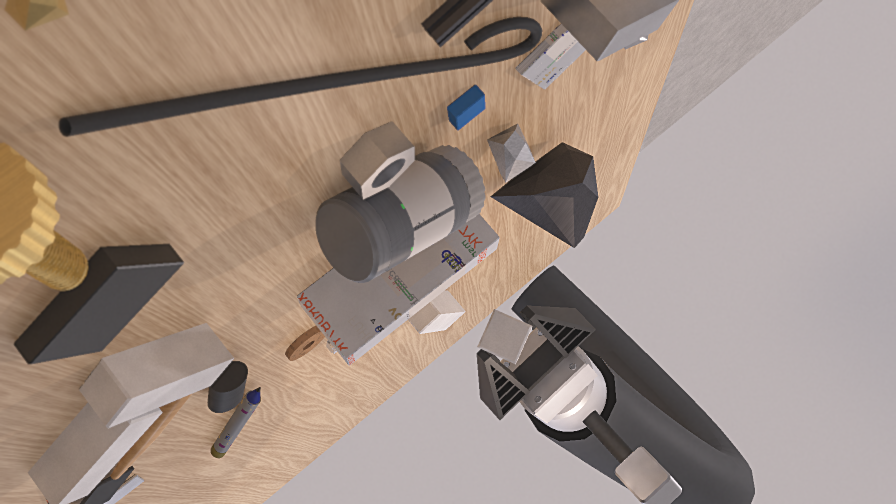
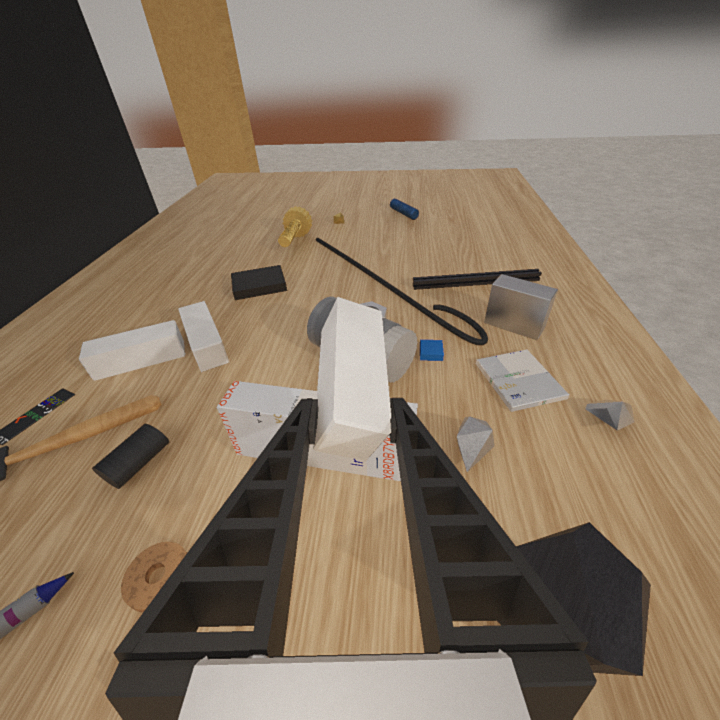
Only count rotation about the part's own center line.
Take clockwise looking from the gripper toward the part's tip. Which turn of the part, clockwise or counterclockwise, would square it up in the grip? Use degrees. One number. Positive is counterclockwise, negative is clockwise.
22.6
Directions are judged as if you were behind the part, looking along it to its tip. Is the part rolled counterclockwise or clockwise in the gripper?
clockwise
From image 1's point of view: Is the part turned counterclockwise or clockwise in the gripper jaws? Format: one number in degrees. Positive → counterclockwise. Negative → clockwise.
22.6
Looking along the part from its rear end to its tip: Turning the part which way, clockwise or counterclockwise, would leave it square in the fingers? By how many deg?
counterclockwise, 22.6 degrees
